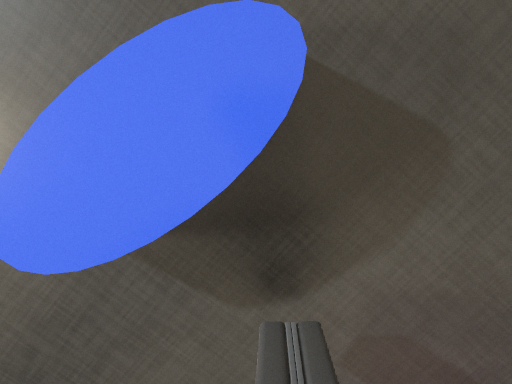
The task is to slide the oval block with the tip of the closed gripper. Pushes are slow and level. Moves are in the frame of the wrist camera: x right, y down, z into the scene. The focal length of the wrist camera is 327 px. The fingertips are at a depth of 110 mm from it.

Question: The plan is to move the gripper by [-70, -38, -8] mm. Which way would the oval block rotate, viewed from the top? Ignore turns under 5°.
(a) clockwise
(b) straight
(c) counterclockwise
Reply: a
